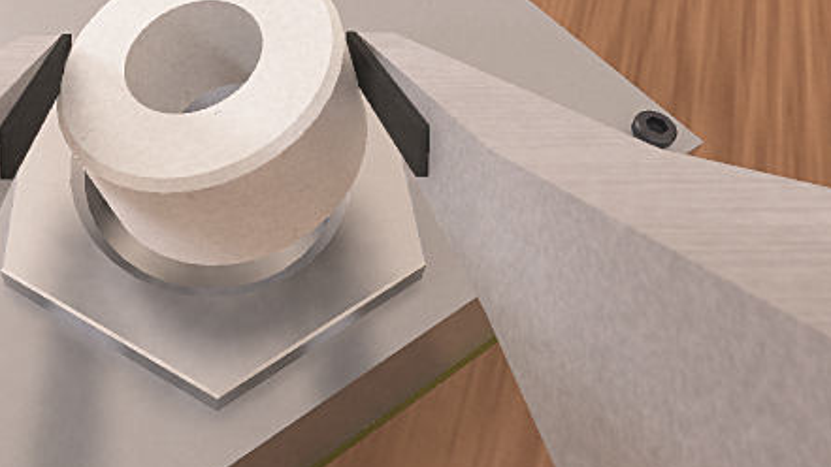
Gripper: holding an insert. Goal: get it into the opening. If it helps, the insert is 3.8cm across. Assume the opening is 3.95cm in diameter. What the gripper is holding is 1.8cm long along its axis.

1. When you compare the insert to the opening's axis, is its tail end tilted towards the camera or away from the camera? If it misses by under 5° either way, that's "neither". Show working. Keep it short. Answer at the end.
Leading end at (231, 136)
10 mm back along its center line: (210, 92)
If it were straight, that would be at (232, 91)
The difference has a component of 0.4 px away from the camera
At about 6.07 px/mm, that's 0.4 / 6.07 = 0.1 mm
Its tail end leans asin(0.1 / 10) = 1° that way, so its leading end points towards the camera
Final answer: neither
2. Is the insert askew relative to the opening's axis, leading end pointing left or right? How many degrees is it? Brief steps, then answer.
Leading end at (231, 136)
10 mm back along its center line: (210, 92)
If it were straight, that would be at (232, 91)
The difference has a component of 21.8 px left
At about 7.56 px/mm, that's 21.8 / 7.56 = 2.9 mm
Its tail end leans asin(2.9 / 10) = 17° that way, so its leading end points right
Final answer: Right, 17°
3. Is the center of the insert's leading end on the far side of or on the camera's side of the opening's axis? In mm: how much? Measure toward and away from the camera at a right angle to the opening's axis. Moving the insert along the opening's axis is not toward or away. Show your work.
Leading end at (231, 136), opening at (210, 159)
Gap along the axis ≈ 13.4 mm
Pushed straight in, it lands at (229, 187)
Its miss has a component of 27.5 px towards the camera
Scale that way ≈ 5.71 px/mm
Offset = 27.5 / 5.71 = 4.8 mm
Final answer: Camera's side, 4.8 mm
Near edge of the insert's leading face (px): (230, 264)
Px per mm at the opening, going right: 6.4
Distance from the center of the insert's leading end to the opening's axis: 5.7 mm
